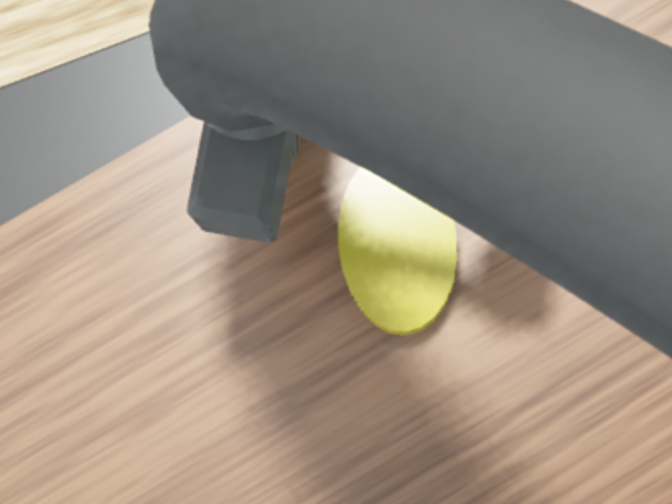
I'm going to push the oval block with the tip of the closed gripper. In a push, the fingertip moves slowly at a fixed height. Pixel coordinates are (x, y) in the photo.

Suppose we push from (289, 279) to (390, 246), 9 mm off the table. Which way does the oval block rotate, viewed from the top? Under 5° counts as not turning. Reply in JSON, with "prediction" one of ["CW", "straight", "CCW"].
{"prediction": "straight"}
